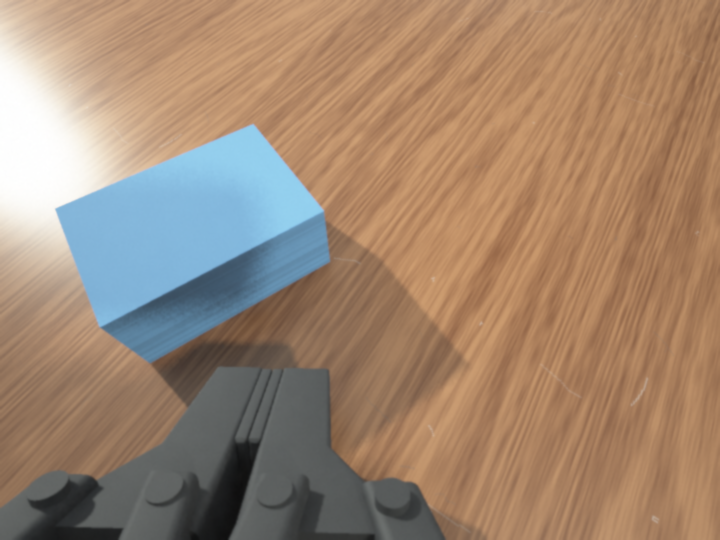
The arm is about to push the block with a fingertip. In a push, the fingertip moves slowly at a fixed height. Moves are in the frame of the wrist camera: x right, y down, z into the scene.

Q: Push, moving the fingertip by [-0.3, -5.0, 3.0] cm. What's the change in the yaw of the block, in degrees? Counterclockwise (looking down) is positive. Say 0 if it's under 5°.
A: 39
